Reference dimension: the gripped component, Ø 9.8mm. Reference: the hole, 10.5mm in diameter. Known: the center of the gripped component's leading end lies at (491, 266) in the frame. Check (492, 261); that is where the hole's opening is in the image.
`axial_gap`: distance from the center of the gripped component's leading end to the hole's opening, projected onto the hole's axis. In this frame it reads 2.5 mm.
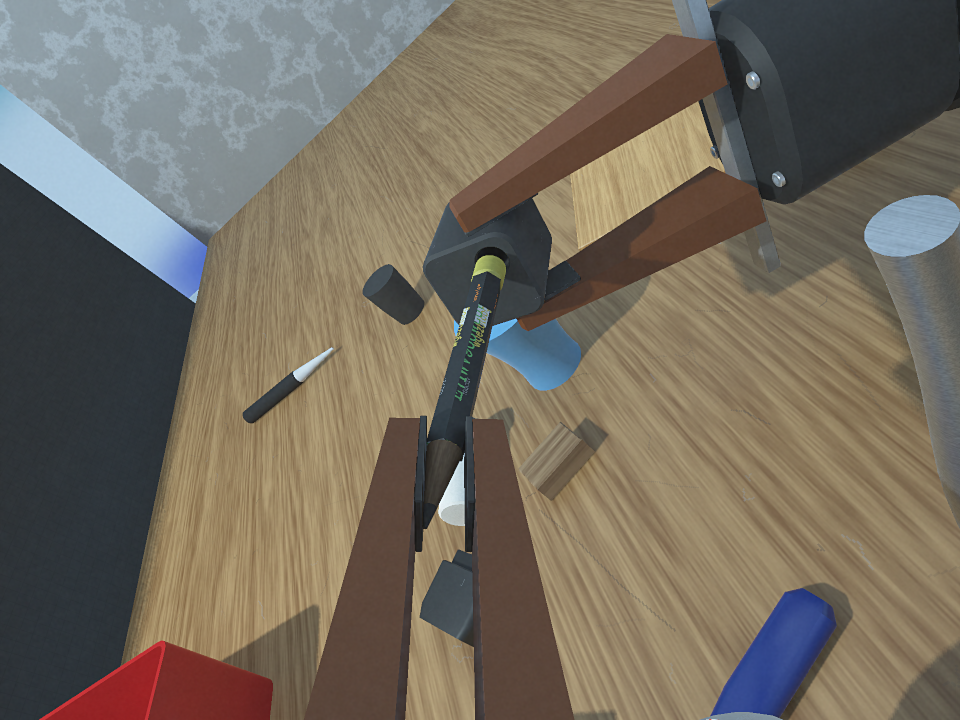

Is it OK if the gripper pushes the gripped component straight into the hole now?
Yes. It's lined up and straight, so guide it straight in.
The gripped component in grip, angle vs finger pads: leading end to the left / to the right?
right
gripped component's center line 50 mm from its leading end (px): (463, 374)
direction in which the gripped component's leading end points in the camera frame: [0.15, -0.65, 0.74]
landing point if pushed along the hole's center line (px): (492, 262)
